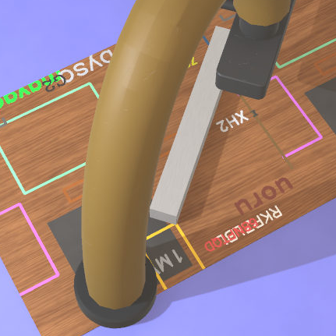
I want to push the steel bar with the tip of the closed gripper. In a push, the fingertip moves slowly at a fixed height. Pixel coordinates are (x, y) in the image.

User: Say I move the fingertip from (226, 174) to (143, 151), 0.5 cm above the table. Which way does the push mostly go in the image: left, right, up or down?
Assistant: left

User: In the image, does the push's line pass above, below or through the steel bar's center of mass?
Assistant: Below it

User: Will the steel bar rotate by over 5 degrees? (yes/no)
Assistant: yes
